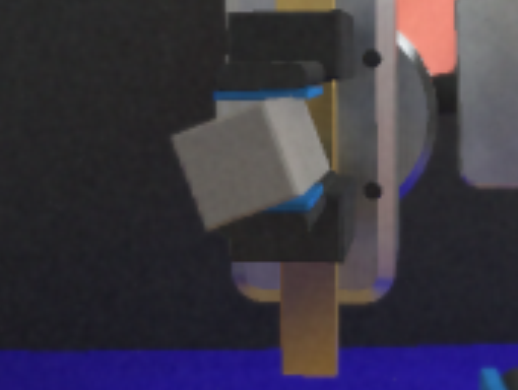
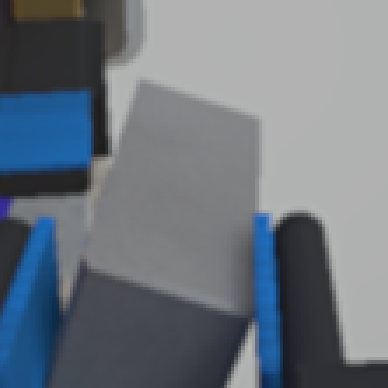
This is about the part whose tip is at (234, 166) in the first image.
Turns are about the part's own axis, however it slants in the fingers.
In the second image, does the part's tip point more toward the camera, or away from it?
Away

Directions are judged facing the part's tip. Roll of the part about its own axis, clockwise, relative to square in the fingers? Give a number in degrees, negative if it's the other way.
-20.5

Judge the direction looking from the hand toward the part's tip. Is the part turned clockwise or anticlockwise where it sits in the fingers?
Clockwise

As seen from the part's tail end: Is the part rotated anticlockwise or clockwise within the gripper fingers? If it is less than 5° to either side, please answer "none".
Clockwise

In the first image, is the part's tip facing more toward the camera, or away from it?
Toward

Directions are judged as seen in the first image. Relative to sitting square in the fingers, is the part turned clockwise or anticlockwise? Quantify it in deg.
20.5° anticlockwise
